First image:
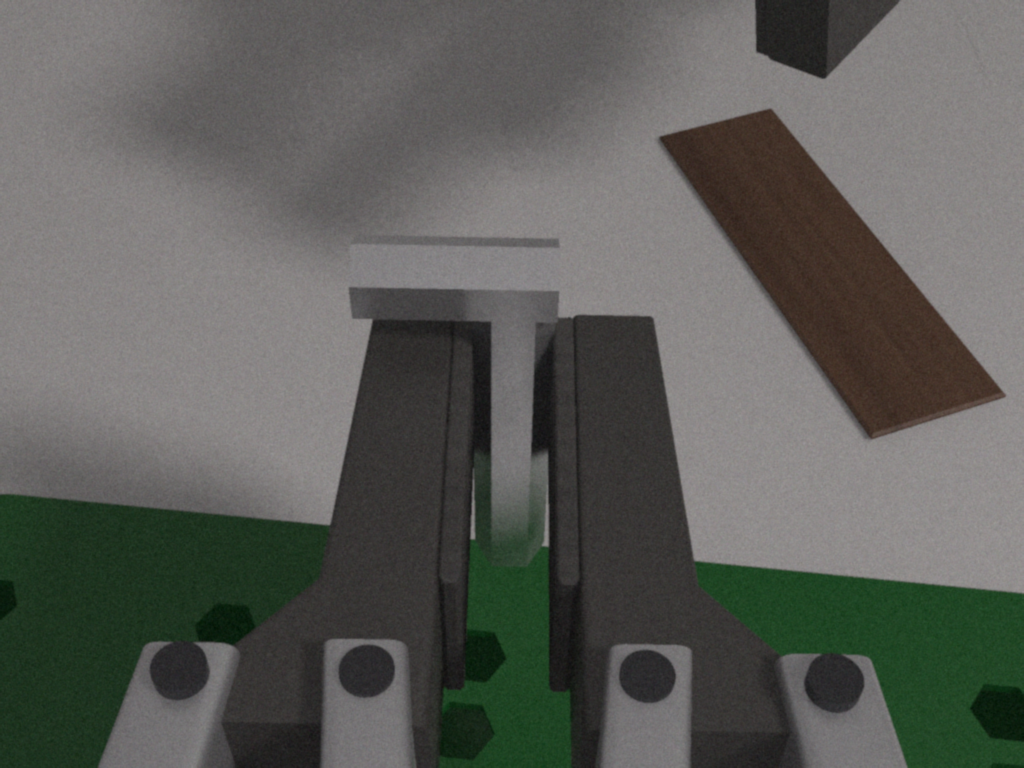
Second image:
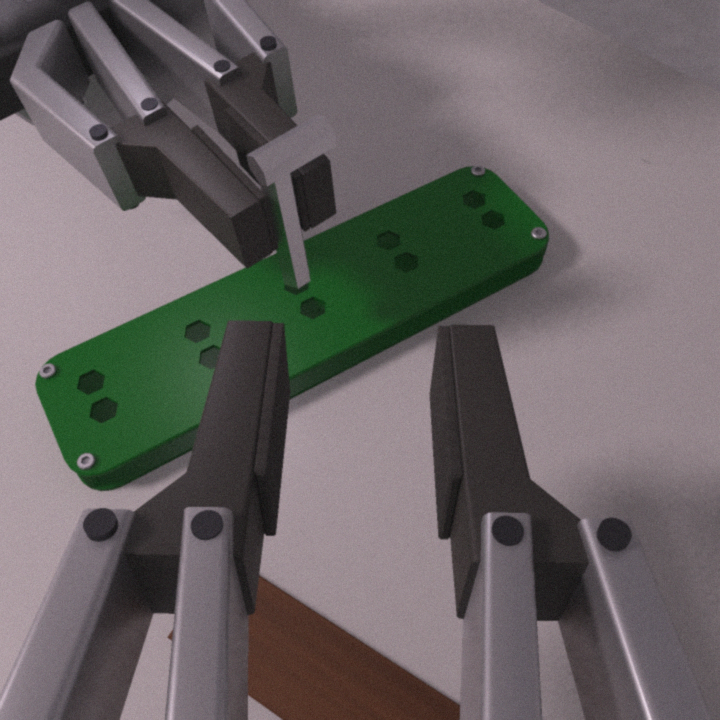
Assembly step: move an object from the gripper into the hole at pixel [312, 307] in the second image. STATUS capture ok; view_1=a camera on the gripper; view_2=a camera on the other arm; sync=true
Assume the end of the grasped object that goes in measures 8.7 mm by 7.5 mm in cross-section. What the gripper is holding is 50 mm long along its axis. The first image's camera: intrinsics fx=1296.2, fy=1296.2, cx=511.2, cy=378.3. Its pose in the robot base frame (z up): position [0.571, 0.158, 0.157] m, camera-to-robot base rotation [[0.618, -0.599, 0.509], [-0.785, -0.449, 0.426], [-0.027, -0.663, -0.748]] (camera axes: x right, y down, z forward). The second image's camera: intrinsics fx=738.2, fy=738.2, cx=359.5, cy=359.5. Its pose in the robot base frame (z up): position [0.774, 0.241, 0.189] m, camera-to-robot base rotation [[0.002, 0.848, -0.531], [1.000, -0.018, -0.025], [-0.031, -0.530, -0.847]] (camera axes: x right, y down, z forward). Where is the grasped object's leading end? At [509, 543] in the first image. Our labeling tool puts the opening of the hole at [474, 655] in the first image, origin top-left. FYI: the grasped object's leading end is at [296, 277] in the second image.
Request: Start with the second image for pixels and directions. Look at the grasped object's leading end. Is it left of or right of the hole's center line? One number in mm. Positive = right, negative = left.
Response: -3.4

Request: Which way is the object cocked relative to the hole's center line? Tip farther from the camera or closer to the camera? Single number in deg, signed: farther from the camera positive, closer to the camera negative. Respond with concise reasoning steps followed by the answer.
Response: If it were straight, the object would be seen about 39° from end-on
It's seen about 37° from end-on
Its rear end leans 39 - 37 = 2° closer to the camera, so its tip points farther from the camera
So: 2

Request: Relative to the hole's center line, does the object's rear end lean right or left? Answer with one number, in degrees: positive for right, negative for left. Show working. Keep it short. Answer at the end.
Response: Tip at [296, 277]
30 mm back along its center line: [281, 206]
If it were straight, that would be at [284, 204]
The difference has a component of 3.5 px left
At about 3.95 px/mm, that's 3.5 / 3.95 = 0.9 mm
Its rear end leans asin(0.9 / 30) = 2° that way, so its tip points right
So: -2

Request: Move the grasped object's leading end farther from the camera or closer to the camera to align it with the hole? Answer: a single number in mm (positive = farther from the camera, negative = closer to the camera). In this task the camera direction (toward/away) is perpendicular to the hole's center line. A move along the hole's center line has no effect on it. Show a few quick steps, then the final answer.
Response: The second image: tip at [296, 277], hole at [312, 307]
The first image: tip at [509, 543], hole at [474, 655]
Let g be the gap along the axis, d the offset away from the second image's camera, and s the offset to the right in the second image
s ≈ -3.4 mm
In the second image it looks 9.2 mm out along the axis: 0.59 g + 0.8 d + 0.01 s = 9.2
In the first image it looks 13.2 mm out along the axis: 0.49 g - 0.71 d + 0.5 s = 13.2
Solving: g = 22.8 mm, d = -5.3 mm
So: 5.3

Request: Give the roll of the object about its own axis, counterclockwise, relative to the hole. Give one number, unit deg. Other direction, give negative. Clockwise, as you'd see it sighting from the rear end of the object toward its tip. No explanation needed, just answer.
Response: 7
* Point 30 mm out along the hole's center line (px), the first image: [461, 529]
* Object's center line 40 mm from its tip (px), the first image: [513, 318]
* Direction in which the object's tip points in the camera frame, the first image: [-0.01, 0.67, 0.74]
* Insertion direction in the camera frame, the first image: [0.03, 0.66, 0.75]
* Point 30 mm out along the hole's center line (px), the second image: [303, 245]
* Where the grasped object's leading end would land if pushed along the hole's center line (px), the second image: [304, 322]
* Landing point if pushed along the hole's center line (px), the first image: [514, 636]
